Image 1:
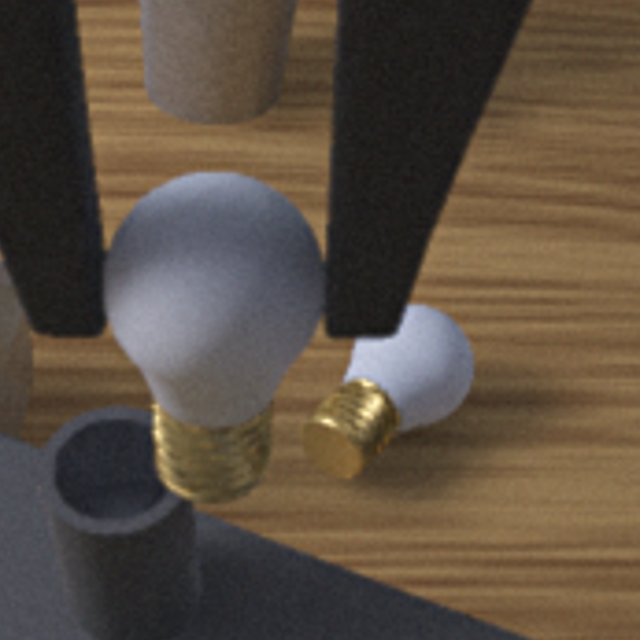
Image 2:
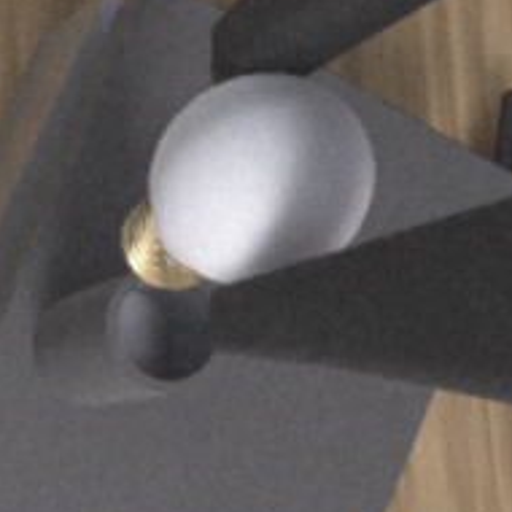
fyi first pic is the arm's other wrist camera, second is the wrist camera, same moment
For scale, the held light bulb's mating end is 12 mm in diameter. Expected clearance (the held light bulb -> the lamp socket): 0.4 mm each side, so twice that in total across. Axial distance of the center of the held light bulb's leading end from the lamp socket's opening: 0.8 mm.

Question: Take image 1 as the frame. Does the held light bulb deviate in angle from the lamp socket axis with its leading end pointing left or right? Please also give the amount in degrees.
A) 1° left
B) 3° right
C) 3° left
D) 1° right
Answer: C
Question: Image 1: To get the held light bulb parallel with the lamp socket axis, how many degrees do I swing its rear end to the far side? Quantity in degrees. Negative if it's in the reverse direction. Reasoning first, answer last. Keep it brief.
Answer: Leading end at (213, 461)
30 mm back along its center line: (215, 241)
If it were straight, that would be at (202, 269)
The difference has a component of 28.5 px to the far side
At about 8.52 px/mm, that's 28.5 / 8.52 = 3.3 mm
Its rear end leans asin(3.3 / 30) = 6° that way, so its leading end points to the near side
Answer: -6
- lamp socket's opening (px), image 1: (114, 468)
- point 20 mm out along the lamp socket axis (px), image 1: (95, 349)
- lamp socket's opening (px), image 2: (168, 328)
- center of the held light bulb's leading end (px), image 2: (169, 242)
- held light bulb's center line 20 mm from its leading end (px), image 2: (237, 196)
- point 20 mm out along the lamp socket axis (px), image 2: (258, 305)
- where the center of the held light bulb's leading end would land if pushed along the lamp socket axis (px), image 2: (166, 243)
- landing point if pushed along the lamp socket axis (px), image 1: (213, 466)
